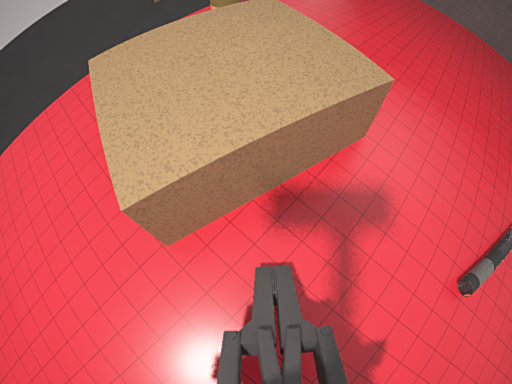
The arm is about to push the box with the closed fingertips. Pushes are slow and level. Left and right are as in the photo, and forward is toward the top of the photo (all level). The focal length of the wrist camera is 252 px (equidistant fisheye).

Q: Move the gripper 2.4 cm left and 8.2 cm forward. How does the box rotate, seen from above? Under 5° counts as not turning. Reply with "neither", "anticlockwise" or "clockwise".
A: neither

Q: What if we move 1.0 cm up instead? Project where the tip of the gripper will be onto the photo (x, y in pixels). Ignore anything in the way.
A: (273, 271)

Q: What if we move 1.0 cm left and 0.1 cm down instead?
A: (255, 274)

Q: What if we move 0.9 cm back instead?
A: (272, 288)

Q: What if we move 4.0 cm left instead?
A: (206, 273)

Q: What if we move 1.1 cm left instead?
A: (254, 274)
